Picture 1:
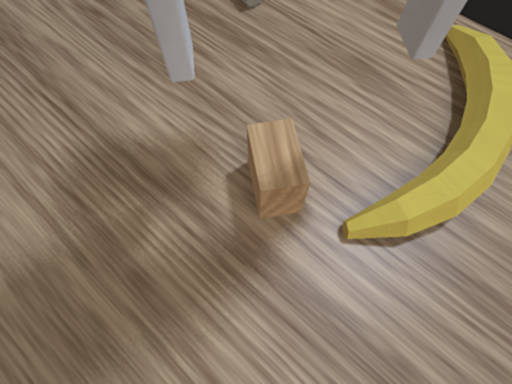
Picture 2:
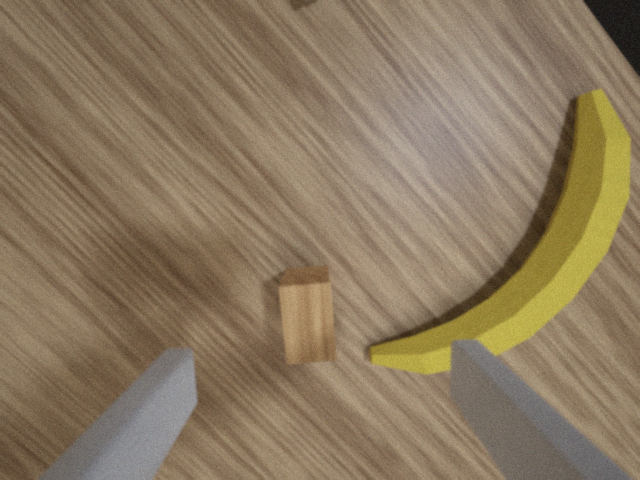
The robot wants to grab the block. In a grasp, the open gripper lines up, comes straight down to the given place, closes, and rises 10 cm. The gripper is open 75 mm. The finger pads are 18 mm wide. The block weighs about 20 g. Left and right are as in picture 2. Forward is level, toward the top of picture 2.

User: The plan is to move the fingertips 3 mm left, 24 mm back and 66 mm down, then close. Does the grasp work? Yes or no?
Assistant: Yes

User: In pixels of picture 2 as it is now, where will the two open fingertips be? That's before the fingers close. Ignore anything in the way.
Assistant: (240, 348) and (387, 343)

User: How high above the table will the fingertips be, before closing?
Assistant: 24 mm

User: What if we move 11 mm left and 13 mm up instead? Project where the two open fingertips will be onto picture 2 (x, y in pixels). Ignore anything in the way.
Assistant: (131, 406) and (428, 397)

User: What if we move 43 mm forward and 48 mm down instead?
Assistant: (233, 218) and (409, 213)

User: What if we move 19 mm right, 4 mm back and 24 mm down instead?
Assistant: (271, 349) and (472, 343)

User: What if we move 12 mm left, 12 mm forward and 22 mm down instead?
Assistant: (184, 310) and (393, 304)

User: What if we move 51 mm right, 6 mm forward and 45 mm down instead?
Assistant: (353, 305) and (525, 300)

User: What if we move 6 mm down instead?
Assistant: (203, 364) and (441, 357)

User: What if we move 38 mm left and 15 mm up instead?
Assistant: (17, 410) and (321, 401)

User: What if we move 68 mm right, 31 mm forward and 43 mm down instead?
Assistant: (394, 248) and (573, 243)
